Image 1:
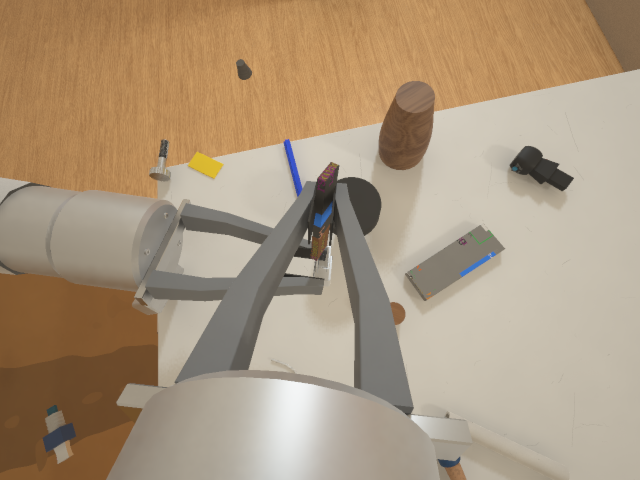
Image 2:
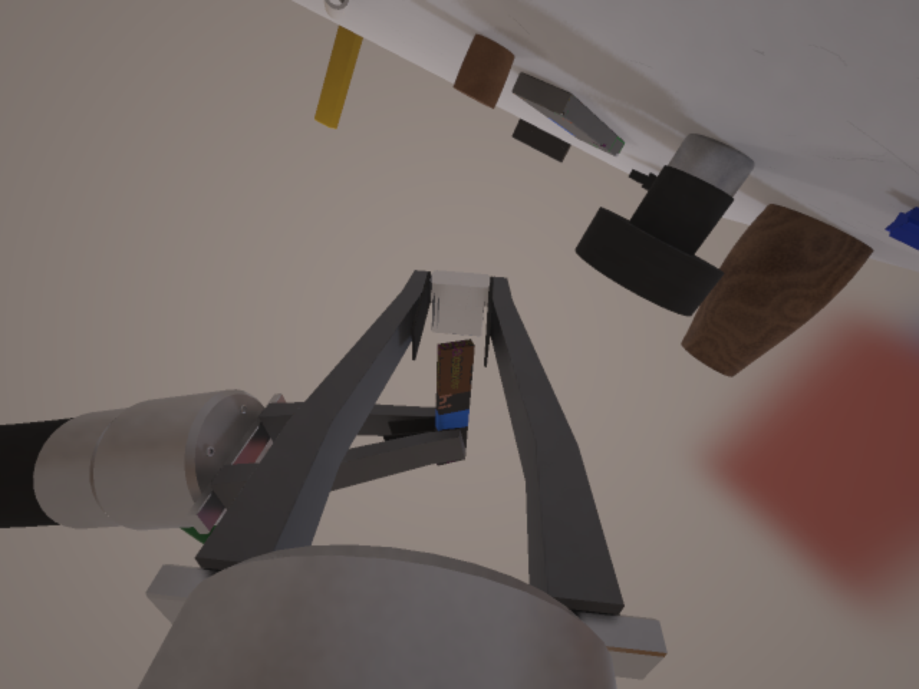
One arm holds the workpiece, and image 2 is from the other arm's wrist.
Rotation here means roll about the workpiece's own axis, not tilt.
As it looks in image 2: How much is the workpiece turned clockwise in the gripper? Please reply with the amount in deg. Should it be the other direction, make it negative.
-23
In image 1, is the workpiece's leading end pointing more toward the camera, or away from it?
Away
